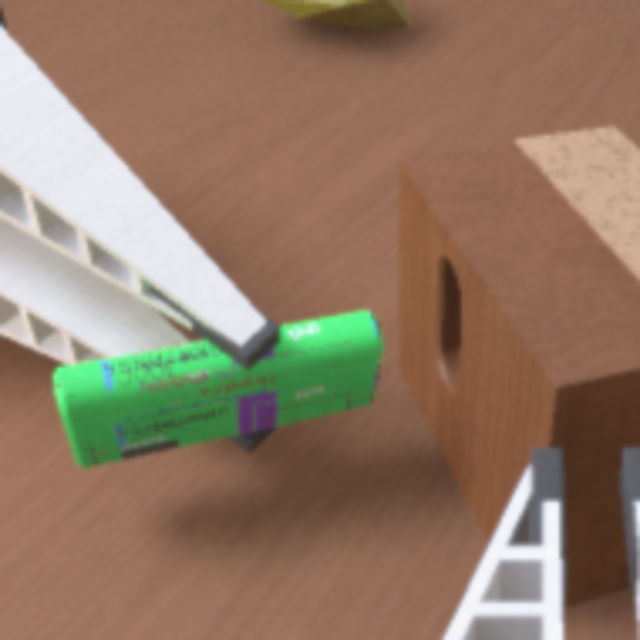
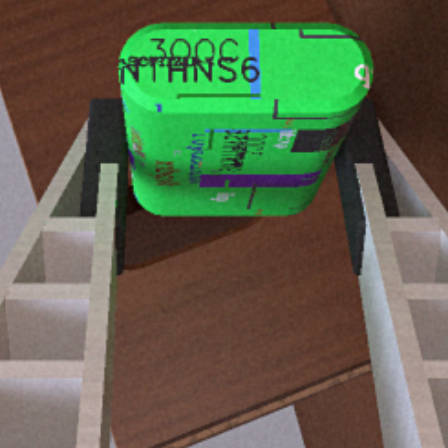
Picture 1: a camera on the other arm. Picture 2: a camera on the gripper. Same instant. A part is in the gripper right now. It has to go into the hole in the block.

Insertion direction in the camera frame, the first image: [0.91, -0.18, 0.38]
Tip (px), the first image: (373,358)
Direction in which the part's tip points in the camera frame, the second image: [0.00, 0.41, 0.91]
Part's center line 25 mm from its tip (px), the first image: (254,383)
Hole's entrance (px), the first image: (448,326)
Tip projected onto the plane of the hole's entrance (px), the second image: (220,204)
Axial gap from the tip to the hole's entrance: 15.9 mm
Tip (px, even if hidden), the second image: (224,183)
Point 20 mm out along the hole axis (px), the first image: (356,344)
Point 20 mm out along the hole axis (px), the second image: (181,178)
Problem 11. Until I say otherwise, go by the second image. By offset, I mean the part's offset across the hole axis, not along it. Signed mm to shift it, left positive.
6.8 mm
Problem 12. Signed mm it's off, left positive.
-6.8 mm
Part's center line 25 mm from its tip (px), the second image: (232,143)
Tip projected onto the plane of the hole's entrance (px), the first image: (444,344)
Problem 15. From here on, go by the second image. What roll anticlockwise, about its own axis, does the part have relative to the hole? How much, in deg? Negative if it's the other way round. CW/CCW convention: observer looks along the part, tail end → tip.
-20
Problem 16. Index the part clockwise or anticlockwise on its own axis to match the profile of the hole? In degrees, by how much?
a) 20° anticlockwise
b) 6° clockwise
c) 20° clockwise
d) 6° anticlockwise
a
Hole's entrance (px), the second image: (180,205)
